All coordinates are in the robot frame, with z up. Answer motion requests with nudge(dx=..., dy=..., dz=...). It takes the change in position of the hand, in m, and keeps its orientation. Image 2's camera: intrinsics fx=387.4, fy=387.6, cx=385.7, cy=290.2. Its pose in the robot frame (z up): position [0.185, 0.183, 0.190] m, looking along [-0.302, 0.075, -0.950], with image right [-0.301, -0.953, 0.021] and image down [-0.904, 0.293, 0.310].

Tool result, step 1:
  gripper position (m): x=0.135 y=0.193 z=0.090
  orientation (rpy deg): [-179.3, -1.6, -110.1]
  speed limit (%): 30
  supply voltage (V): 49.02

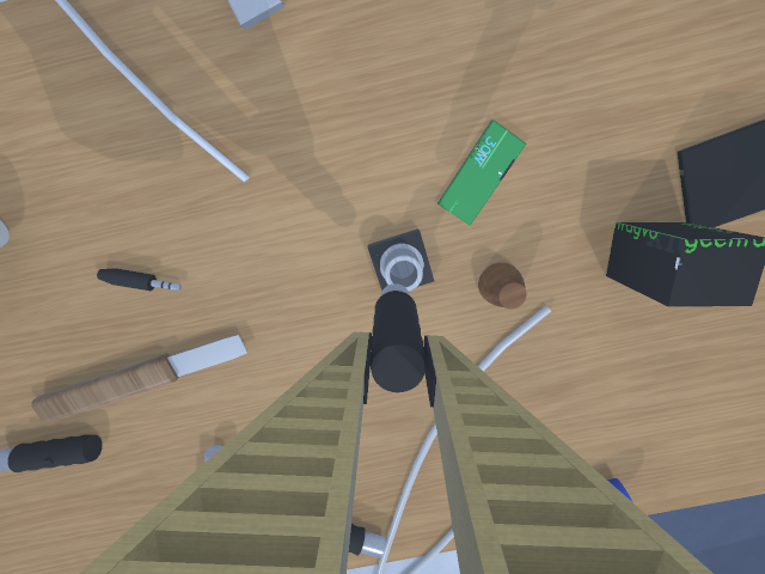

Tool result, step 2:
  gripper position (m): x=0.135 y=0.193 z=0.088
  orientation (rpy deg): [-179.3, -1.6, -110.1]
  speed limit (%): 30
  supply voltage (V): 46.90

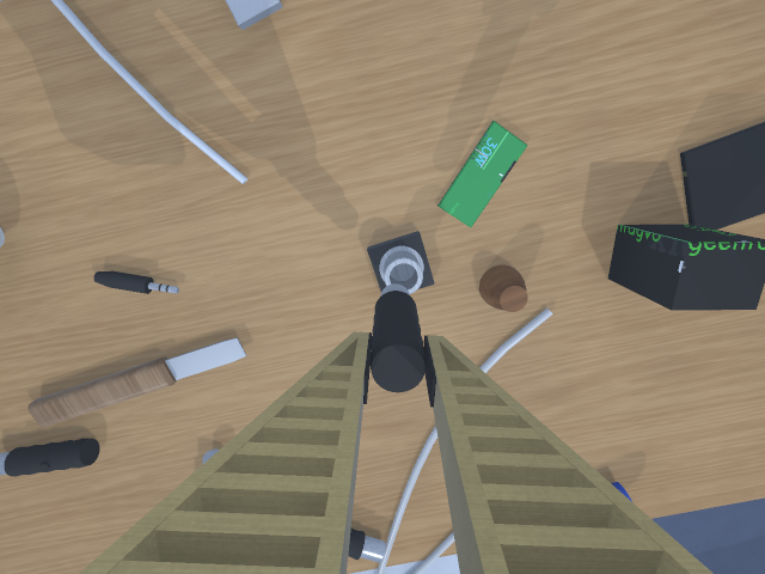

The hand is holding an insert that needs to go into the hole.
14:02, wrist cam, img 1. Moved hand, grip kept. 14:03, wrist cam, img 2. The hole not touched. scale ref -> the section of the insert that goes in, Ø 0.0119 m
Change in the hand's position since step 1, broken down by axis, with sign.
x=0.000 y=0.000 z=-0.002
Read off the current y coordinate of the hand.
0.193
